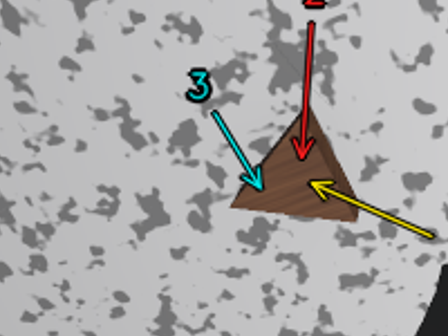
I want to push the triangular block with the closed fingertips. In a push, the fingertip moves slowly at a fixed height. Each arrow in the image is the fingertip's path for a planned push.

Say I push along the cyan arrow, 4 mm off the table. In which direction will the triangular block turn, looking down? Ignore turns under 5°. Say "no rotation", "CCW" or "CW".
CCW

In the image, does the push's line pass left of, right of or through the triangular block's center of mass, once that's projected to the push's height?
Left of it

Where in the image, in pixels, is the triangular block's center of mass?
(299, 175)

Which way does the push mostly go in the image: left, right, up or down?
down

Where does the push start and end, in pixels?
From (214, 113) to (259, 187)
